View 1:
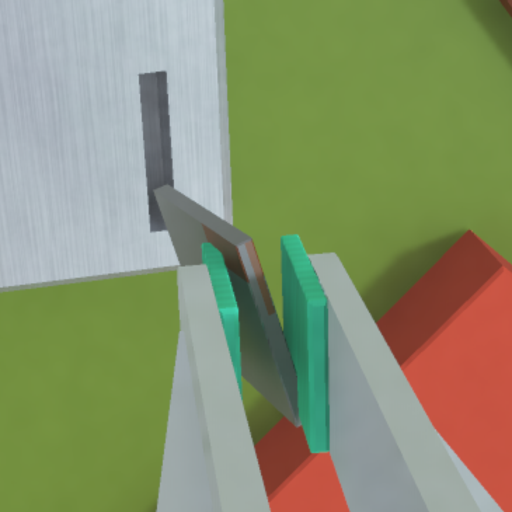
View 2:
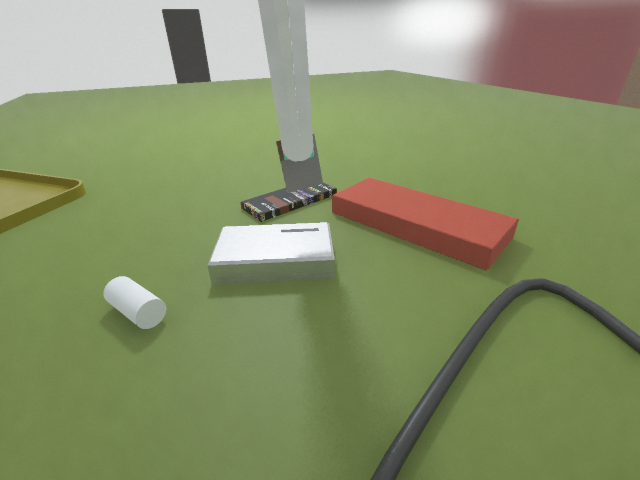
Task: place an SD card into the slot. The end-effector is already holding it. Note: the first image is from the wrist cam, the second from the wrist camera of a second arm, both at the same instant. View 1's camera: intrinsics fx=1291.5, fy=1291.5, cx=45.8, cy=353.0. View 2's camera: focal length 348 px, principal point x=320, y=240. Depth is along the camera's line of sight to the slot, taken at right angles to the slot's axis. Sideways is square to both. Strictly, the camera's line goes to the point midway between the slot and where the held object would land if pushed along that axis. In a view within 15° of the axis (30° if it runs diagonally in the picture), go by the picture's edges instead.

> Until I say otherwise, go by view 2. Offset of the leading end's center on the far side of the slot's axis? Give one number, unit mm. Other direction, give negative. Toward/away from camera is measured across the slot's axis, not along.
-0.7

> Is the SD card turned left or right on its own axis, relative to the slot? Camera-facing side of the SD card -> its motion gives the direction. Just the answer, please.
Right

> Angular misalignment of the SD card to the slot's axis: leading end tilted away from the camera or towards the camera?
Towards

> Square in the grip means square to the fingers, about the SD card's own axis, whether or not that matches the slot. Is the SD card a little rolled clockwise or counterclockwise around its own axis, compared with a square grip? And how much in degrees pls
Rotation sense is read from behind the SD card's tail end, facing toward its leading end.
Counterclockwise, 15°

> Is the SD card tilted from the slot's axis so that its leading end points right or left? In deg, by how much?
Right, 8°

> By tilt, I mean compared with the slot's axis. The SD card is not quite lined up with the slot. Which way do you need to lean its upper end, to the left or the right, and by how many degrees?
To the right, 8°
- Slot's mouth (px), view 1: x=158, y=154
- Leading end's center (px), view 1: x=188, y=266
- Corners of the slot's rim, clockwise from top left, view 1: x=138, y=74, x=166, y=70, x=176, y=229, x=150, y=232
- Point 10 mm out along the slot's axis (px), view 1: x=167, y=176
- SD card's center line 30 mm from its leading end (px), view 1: x=269, y=330
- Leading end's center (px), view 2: x=305, y=188
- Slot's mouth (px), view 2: x=299, y=230
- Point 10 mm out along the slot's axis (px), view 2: x=299, y=217
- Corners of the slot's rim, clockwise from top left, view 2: x=280, y=229, x=318, y=228, x=318, y=231, x=280, y=232
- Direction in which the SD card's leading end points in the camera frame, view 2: [0.18, 0.91, 0.37]
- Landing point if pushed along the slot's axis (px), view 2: x=307, y=230
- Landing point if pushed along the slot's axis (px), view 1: x=156, y=184

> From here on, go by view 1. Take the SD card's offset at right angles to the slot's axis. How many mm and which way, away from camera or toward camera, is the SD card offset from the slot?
4.6 mm away from the camera.

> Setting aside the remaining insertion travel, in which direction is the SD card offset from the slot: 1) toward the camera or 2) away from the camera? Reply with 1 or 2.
2
